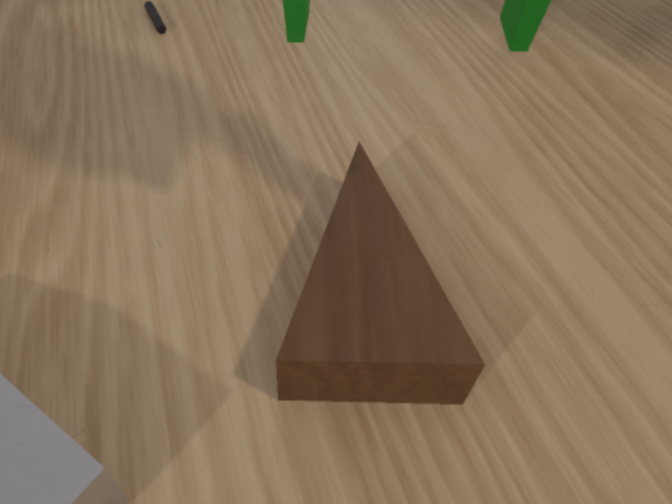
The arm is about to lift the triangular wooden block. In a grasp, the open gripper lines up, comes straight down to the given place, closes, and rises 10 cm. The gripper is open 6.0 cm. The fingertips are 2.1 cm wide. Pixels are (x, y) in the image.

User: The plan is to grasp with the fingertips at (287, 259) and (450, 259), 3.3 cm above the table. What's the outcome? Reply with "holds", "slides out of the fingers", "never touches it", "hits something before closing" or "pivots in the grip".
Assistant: never touches it
